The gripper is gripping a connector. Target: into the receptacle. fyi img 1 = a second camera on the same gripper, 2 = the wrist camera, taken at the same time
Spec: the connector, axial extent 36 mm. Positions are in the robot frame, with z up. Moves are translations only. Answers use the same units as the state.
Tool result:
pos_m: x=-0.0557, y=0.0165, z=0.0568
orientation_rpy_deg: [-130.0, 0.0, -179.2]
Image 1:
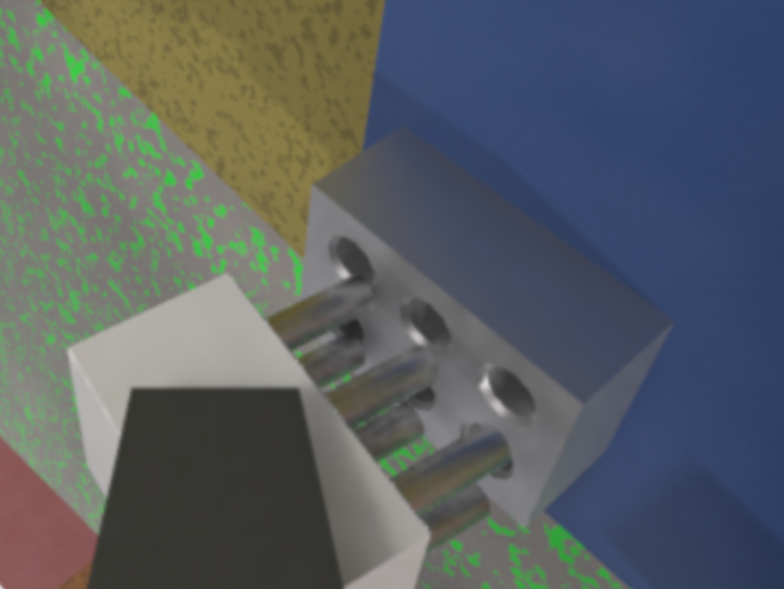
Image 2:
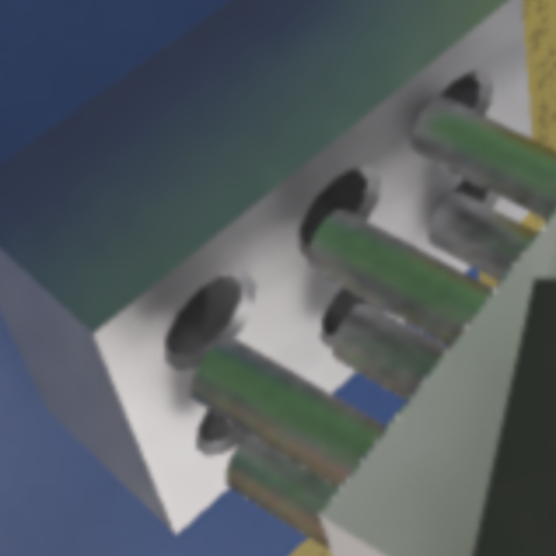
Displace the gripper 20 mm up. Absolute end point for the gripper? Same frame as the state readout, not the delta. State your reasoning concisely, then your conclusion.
Now at x=-0.0557, y=0.0165, z=0.0568
Move by x=0.0000, y=0.0000, z=0.0200
x: -0.0557 + 0.0000 = -0.0557
y: 0.0165 + 0.0000 = 0.0165
z: 0.0568 + 0.0200 = 0.0768
Answer: x=-0.0557, y=0.0165, z=0.0768

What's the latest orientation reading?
[-130.0, 0.0, -179.2]

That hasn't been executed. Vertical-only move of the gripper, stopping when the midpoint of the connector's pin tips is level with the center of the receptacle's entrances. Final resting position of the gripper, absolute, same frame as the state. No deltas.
x=-0.0557, y=0.0165, z=0.0543
